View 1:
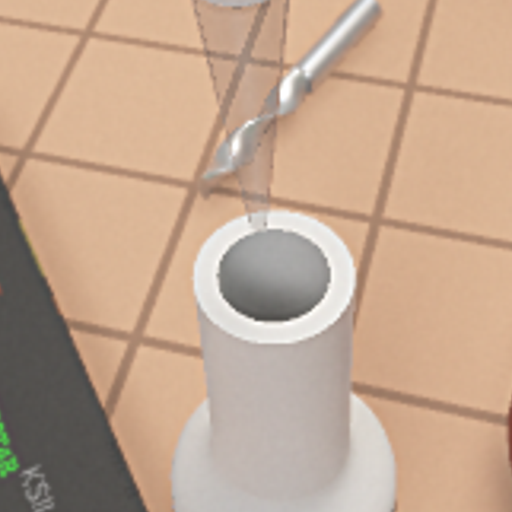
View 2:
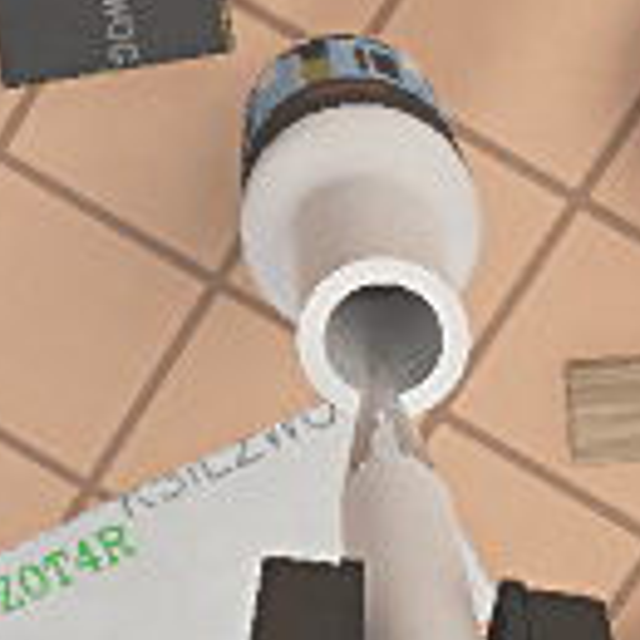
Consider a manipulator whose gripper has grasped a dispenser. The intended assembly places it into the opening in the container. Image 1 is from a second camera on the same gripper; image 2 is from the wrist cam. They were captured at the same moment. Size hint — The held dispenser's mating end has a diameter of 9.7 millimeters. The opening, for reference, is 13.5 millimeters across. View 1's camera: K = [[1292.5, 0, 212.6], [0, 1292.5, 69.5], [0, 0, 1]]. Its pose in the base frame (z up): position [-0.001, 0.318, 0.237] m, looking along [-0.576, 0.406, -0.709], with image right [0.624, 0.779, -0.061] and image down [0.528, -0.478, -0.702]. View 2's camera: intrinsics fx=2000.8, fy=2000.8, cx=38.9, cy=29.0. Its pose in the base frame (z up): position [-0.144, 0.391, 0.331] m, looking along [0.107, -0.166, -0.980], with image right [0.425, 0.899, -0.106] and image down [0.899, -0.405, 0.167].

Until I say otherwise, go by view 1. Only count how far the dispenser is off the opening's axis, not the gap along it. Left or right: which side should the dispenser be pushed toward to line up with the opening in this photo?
right
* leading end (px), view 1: [258, 225]
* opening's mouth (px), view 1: [273, 274]
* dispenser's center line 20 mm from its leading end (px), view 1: [249, 104]
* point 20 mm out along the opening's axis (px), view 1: [268, 164]
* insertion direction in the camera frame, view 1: [0.06, 0.70, 0.71]
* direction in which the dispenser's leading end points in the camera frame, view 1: [0.07, 0.70, 0.71]
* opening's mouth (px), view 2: [383, 339]
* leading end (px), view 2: [375, 367]
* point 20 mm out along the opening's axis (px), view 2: [395, 401]
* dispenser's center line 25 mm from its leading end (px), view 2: [387, 454]
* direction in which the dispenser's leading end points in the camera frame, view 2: [0.12, -0.17, 0.98]
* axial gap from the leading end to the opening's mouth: 10 mm
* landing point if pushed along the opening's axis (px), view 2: [370, 338]
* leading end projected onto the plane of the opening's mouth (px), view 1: [261, 276]
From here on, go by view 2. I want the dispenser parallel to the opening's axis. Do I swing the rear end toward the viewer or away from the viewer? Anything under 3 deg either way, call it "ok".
ok
